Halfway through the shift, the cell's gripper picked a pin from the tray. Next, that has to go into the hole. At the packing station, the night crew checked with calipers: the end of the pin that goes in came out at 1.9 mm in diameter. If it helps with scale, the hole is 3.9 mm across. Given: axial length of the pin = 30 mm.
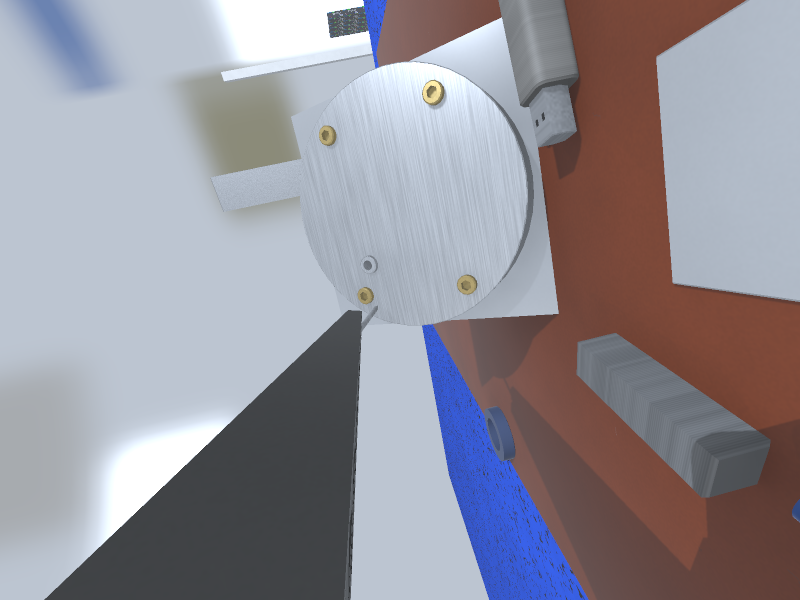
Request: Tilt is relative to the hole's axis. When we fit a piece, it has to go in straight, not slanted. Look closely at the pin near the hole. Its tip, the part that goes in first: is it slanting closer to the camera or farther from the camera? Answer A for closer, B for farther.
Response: B

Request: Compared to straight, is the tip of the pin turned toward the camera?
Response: No

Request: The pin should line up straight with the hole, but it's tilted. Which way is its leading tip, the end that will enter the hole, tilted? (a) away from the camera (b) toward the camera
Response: a

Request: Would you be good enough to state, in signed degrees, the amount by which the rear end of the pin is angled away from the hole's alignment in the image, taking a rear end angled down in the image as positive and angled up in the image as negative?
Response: +9°

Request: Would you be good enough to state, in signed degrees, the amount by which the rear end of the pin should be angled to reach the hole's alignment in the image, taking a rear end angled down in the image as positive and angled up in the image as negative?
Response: -9°

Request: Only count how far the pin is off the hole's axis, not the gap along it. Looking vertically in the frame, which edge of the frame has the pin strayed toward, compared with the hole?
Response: The bottom edge

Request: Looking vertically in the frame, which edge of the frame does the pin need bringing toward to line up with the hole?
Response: The top edge

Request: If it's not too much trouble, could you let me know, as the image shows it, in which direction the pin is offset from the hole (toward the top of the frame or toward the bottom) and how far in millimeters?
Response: Toward the bottom of the frame, 16 mm
